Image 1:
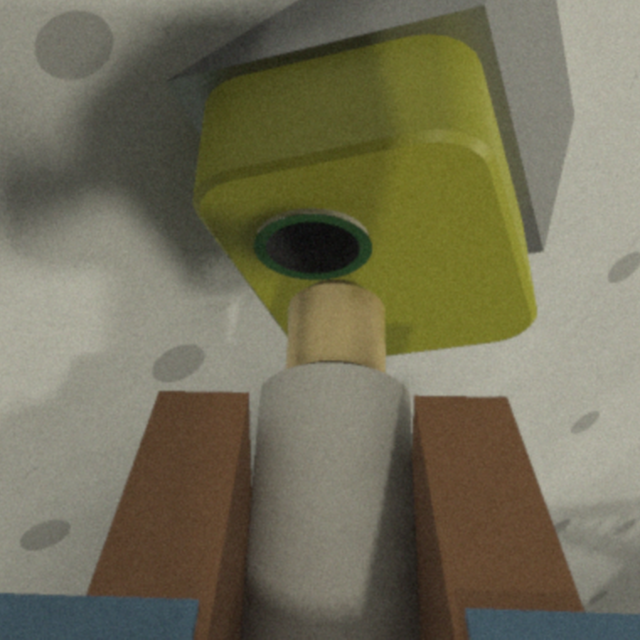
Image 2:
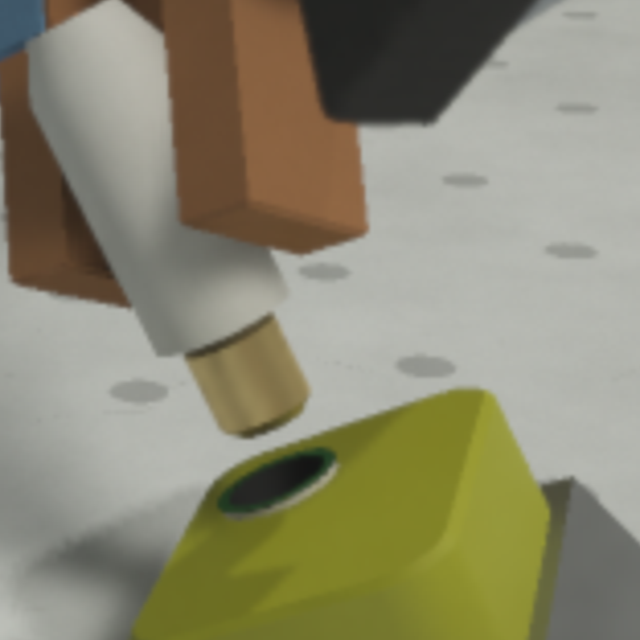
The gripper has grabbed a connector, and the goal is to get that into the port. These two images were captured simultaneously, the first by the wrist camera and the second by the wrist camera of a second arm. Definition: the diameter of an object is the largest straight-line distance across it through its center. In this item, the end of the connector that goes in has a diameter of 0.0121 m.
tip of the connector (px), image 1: (337, 297)
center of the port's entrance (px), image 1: (312, 248)
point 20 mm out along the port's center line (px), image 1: (310, 388)
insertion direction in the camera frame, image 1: [0.04, -0.77, 0.64]
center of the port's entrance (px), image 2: (276, 480)
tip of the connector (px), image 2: (271, 422)
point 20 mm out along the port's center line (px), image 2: (206, 342)
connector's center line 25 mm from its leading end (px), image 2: (182, 243)
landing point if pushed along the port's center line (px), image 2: (298, 475)
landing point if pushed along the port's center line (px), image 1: (336, 247)

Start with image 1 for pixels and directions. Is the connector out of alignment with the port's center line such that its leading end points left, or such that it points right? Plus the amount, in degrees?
1° right

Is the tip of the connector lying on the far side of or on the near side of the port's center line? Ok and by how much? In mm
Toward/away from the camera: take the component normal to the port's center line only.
0.3 mm to the near side

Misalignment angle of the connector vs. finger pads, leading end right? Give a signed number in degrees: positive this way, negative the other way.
1
